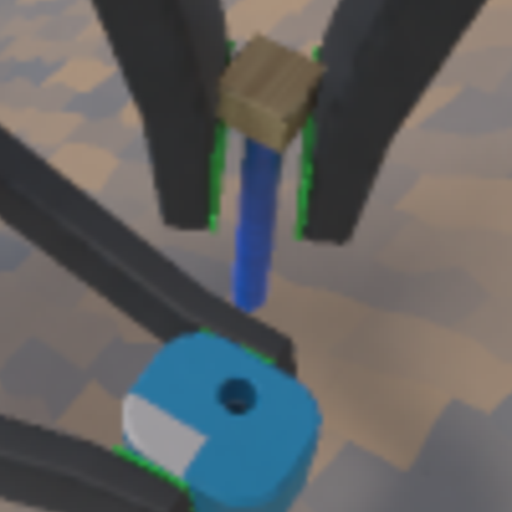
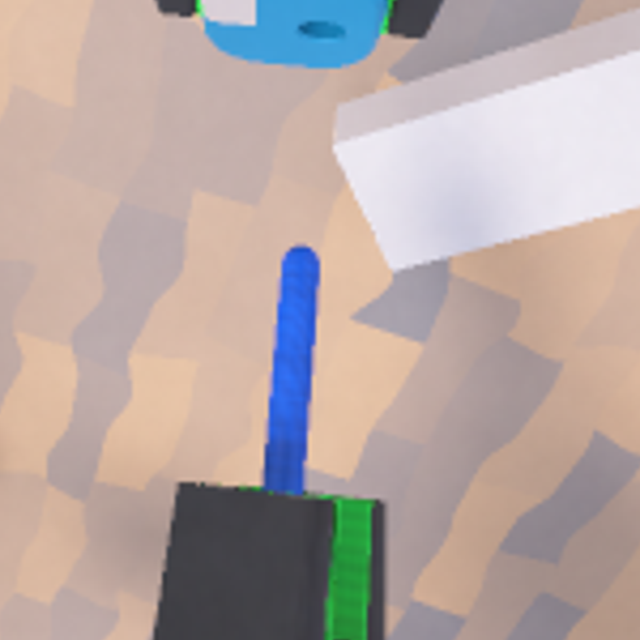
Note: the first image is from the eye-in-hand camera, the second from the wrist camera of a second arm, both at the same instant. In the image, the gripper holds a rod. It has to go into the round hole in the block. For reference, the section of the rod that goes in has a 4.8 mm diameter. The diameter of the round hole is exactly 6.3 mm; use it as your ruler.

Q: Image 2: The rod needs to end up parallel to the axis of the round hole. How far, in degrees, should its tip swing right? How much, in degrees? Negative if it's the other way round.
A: 0
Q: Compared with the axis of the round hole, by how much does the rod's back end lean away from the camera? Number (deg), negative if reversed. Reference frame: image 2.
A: 0
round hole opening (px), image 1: (238, 394)
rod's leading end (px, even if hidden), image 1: (248, 302)
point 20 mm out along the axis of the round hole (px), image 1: (244, 332)
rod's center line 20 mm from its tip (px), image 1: (256, 220)
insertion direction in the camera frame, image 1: [-0.02, 0.56, 0.83]
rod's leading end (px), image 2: (302, 245)
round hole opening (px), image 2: (322, 32)
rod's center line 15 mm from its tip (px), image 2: (292, 371)
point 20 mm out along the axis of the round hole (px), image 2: (310, 174)
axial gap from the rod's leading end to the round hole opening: 29.1 mm
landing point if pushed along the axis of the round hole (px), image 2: (320, 33)
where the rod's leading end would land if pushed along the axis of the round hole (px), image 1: (239, 396)
